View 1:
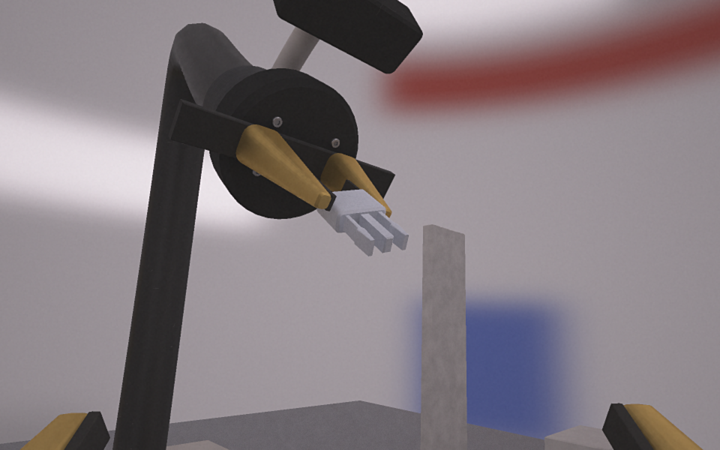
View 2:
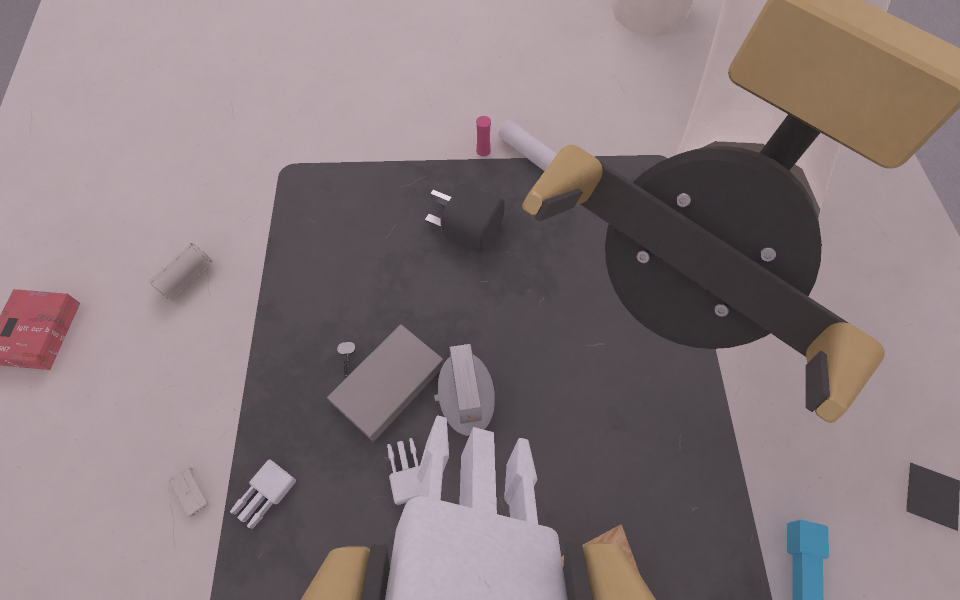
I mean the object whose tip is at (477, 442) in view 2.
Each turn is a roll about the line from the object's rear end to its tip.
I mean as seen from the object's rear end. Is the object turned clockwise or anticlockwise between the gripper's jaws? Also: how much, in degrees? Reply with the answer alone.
19° clockwise
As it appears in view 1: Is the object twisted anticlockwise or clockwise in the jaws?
anticlockwise
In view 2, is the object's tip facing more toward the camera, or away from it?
away
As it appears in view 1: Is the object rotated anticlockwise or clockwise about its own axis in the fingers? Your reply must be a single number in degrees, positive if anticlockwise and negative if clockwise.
19
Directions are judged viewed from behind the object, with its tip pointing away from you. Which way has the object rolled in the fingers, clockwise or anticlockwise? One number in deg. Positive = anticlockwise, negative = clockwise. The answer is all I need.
-19
